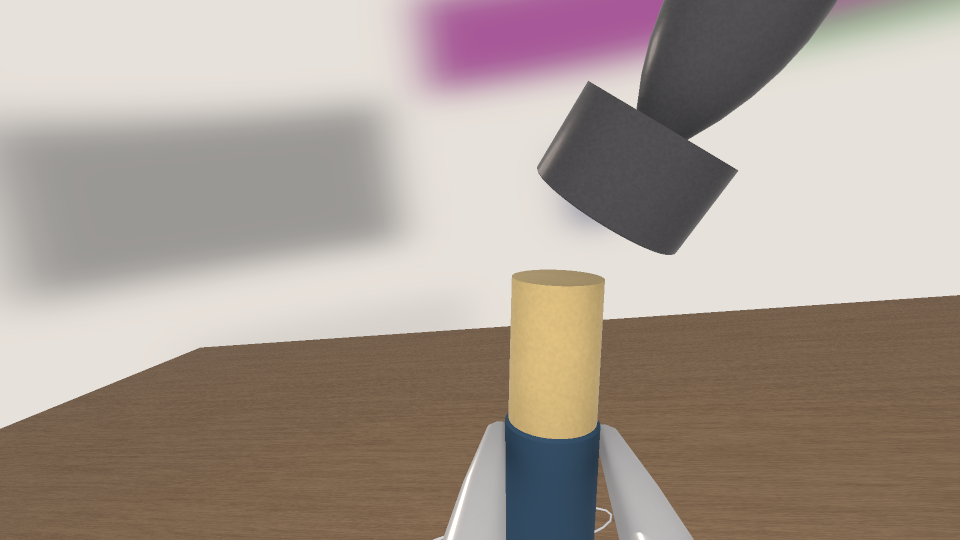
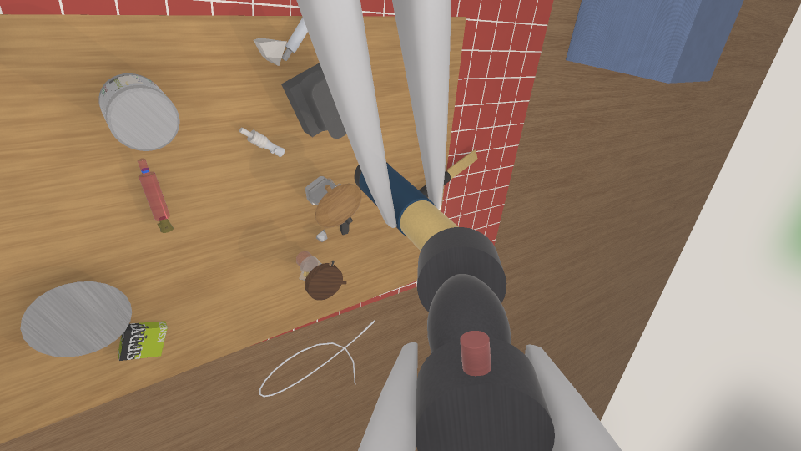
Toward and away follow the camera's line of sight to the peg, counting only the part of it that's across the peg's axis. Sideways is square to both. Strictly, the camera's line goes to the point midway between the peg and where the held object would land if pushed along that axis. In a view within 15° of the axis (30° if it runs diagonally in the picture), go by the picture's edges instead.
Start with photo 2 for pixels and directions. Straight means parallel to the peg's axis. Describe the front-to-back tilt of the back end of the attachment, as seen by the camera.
Leaning toward the camera
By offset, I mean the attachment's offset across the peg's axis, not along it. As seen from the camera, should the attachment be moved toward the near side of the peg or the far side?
far
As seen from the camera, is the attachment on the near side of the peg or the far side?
near
